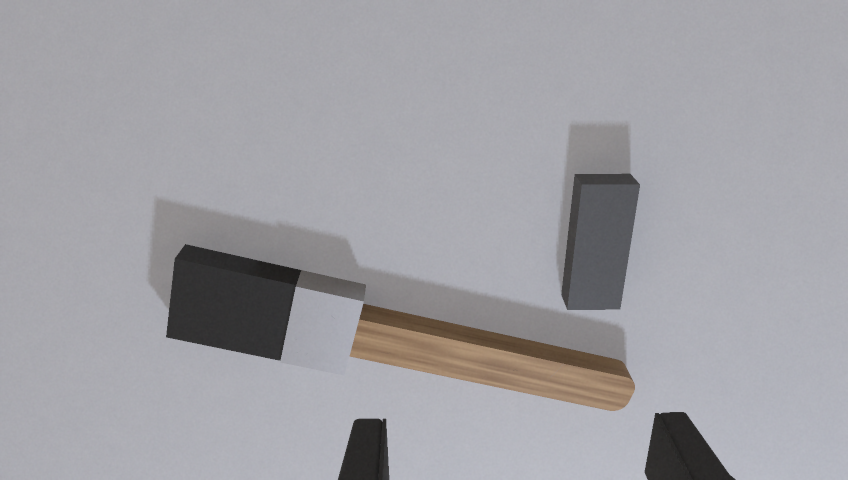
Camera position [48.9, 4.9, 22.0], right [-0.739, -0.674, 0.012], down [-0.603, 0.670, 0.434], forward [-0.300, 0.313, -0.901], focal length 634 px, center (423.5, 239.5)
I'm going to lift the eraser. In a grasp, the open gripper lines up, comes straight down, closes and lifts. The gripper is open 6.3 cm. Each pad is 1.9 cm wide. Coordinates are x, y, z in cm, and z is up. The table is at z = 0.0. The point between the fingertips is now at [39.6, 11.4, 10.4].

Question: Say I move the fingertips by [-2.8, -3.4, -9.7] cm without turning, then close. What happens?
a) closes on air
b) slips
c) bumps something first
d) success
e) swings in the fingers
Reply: d

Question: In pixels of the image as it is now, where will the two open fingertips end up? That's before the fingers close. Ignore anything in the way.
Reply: [513, 246] and [680, 242]

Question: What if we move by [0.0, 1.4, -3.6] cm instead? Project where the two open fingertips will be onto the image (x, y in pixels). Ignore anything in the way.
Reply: [360, 387] and [571, 383]

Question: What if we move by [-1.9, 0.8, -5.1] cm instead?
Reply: [422, 379] and [615, 375]
